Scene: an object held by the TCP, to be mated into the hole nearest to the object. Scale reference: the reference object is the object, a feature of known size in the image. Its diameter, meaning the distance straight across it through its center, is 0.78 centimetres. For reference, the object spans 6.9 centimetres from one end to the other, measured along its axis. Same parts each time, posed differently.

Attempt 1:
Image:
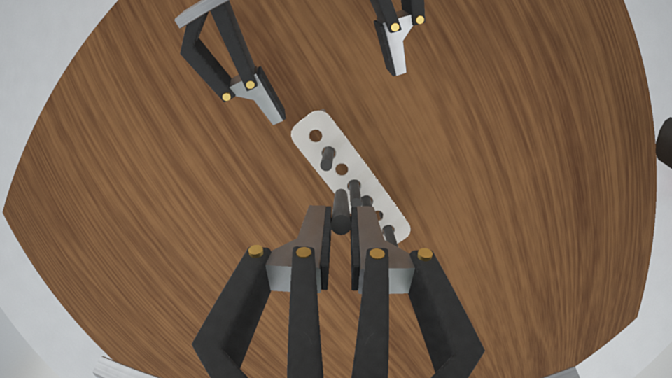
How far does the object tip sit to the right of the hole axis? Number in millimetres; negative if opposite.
-0.2
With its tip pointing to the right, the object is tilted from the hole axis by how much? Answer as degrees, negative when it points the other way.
0
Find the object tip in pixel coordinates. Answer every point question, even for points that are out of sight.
(341, 195)
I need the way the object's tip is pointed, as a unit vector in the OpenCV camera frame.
[0.02, -0.14, 0.99]

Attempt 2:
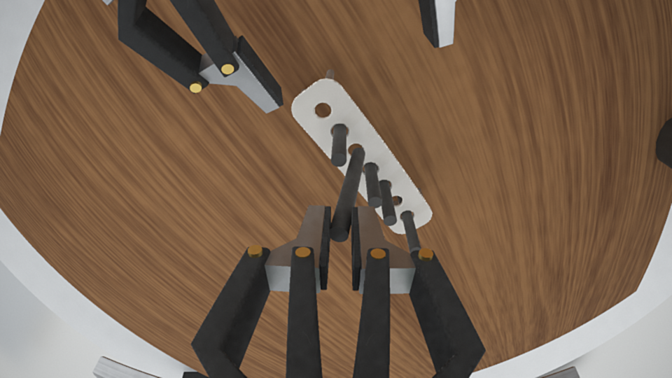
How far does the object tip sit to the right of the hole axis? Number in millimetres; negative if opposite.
1.6
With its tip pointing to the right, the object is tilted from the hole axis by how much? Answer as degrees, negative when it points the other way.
8
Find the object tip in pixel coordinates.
(358, 153)
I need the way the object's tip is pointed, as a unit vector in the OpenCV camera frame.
[0.18, -0.54, 0.82]

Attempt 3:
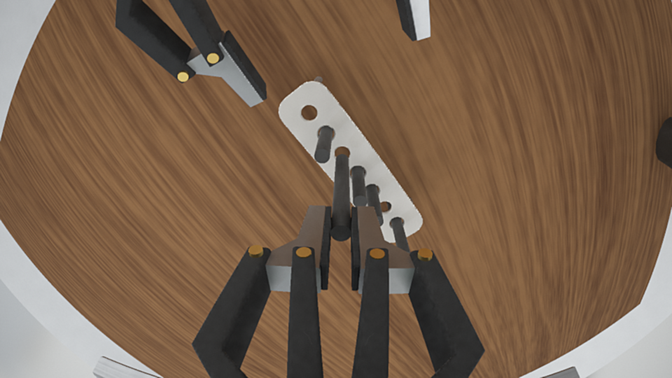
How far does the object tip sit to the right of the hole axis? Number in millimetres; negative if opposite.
0.0
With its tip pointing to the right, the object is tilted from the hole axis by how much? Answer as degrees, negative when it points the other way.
0
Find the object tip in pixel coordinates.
(342, 160)
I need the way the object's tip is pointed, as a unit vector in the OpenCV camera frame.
[0.03, -0.49, 0.87]

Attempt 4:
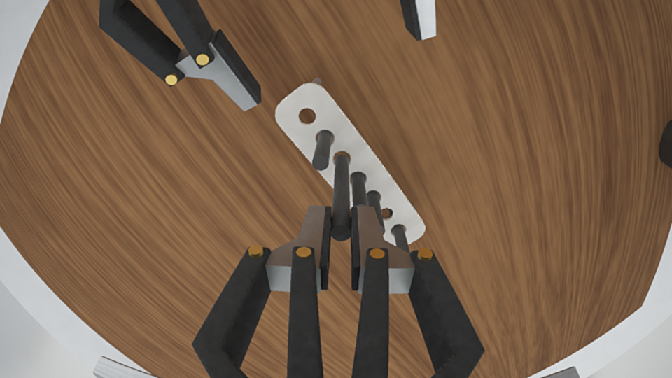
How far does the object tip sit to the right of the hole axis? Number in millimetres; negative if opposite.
0.0
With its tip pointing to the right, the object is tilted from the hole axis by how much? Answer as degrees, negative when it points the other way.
0
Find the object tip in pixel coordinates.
(341, 160)
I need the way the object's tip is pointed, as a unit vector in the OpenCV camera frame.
[0.02, -0.48, 0.88]

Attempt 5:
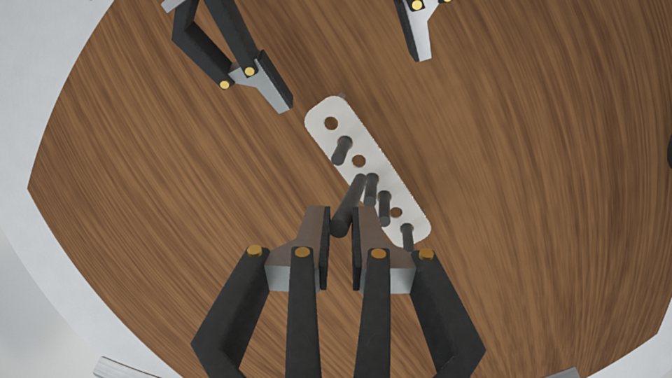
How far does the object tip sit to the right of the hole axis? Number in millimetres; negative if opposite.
3.6
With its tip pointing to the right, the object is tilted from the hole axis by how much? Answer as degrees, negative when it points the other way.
4
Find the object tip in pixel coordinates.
(360, 179)
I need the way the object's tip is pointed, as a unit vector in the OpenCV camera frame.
[0.20, -0.30, 0.93]

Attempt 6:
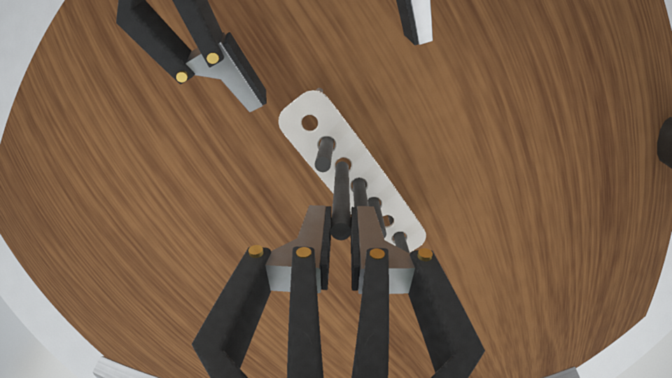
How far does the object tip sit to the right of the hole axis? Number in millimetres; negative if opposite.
-0.7
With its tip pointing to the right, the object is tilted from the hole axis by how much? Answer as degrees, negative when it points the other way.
0
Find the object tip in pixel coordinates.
(342, 167)
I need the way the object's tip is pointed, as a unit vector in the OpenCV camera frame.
[0.03, -0.41, 0.91]

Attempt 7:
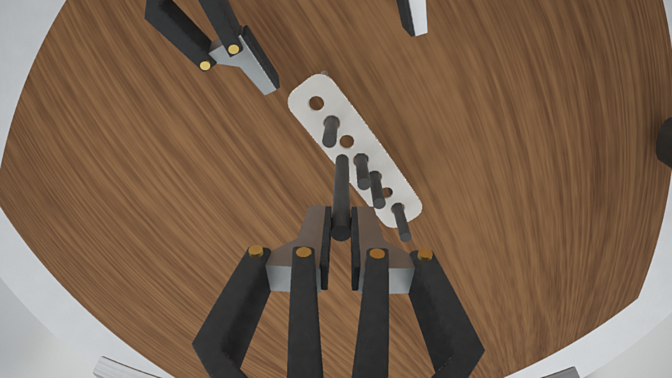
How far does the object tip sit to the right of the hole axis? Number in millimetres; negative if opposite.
-2.9
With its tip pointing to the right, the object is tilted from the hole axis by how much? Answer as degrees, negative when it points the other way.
0
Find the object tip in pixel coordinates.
(342, 160)
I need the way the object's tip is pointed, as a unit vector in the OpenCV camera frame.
[0.03, -0.49, 0.87]
